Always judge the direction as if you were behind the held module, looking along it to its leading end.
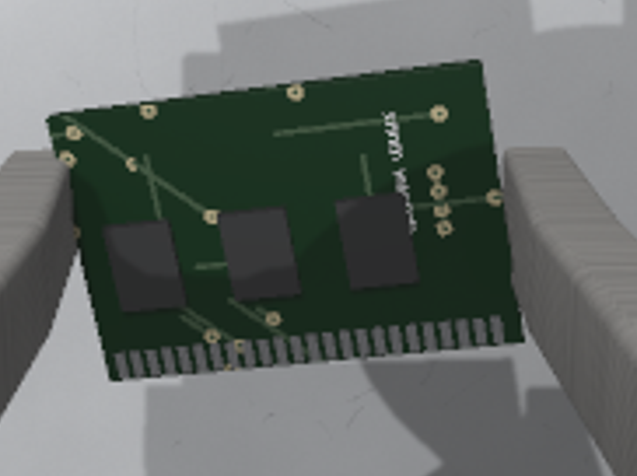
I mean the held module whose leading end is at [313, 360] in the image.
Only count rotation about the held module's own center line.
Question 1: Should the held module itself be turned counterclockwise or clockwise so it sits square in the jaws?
counterclockwise
